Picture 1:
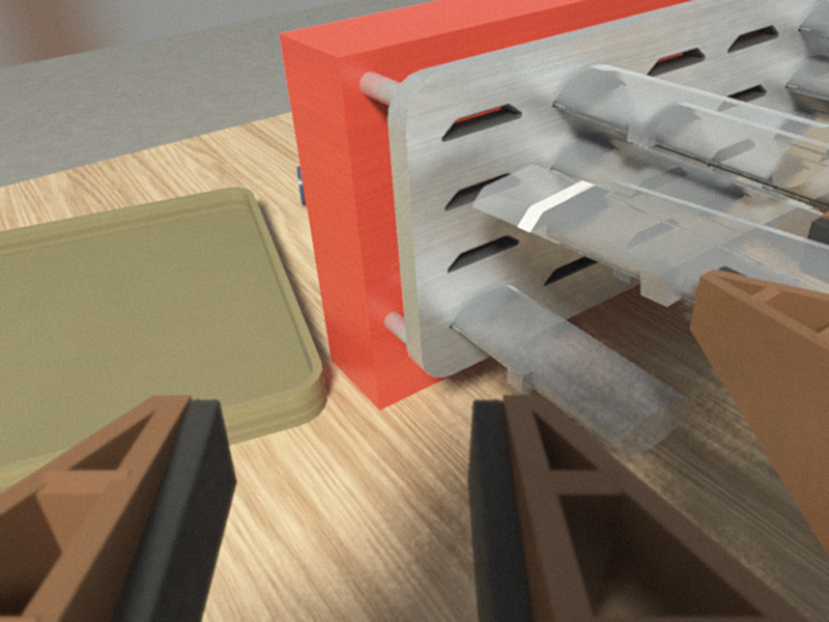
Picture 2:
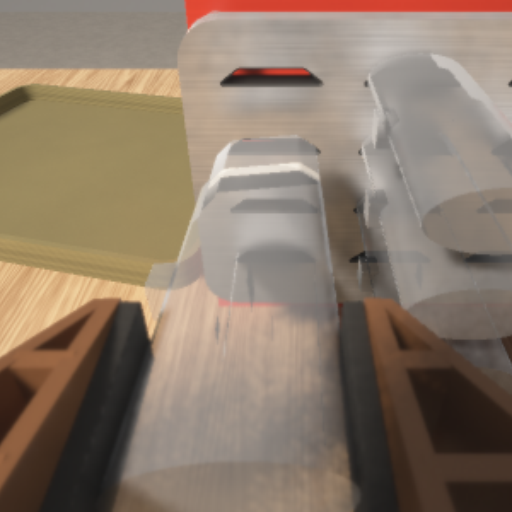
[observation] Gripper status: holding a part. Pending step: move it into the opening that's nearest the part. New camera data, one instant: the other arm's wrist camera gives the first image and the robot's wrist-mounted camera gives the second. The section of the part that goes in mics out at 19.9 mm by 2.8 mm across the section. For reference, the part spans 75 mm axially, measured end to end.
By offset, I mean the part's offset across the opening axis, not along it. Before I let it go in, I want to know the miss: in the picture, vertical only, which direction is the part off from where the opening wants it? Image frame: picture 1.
Up
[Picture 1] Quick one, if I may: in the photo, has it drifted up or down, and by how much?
Up, 4 mm
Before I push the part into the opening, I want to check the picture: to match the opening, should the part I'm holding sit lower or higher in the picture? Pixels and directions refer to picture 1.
lower
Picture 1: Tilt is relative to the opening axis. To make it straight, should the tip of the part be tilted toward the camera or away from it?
The tip should be tilted 3° toward the camera.
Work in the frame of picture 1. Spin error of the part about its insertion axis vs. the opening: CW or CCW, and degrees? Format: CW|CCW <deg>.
CCW 5
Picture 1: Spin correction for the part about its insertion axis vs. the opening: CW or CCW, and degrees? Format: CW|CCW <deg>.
CW 5
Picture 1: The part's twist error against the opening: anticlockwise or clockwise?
The twist error is anticlockwise.
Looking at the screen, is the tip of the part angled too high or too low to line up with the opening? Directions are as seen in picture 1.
Too low
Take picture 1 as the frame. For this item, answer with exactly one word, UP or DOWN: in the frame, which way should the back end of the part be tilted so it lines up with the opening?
DOWN
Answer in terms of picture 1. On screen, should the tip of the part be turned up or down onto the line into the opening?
up
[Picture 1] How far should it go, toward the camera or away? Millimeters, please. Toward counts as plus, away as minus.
-4 mm
